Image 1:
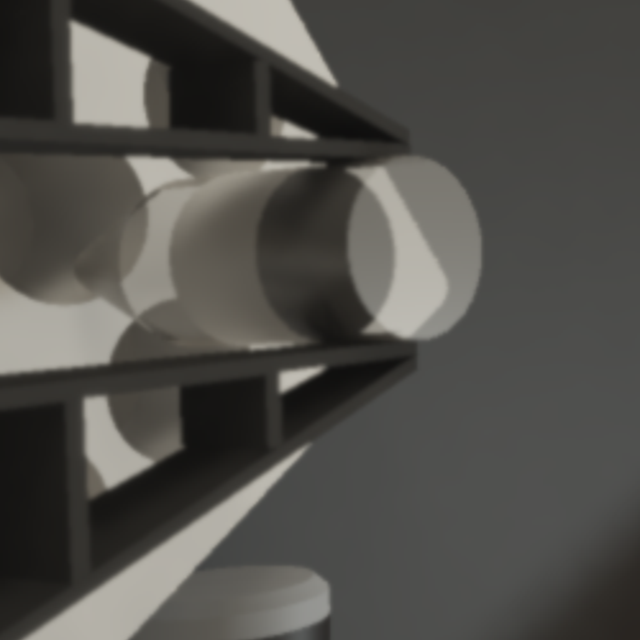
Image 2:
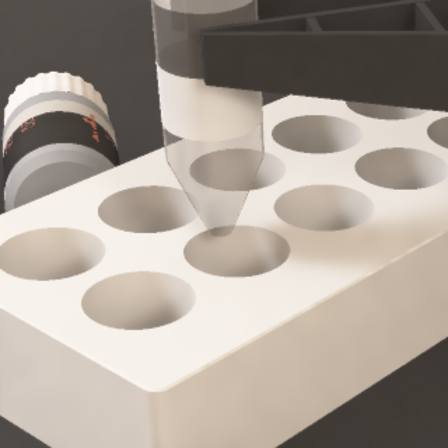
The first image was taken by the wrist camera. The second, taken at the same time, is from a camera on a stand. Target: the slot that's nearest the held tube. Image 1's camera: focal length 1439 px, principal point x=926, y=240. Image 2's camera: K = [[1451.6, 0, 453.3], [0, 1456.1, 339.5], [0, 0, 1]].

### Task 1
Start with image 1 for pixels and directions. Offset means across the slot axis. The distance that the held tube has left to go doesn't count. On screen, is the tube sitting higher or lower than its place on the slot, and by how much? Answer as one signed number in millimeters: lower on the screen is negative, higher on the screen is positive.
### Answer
-6.5 mm
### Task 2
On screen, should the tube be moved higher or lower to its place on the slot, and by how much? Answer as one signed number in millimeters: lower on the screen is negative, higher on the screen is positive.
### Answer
+6.5 mm
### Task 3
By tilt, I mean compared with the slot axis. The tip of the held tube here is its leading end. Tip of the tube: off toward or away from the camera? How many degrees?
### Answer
Toward, 2°
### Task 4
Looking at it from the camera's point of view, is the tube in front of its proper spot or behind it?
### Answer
behind
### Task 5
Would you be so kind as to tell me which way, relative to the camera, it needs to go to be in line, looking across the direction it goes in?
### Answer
Toward the camera
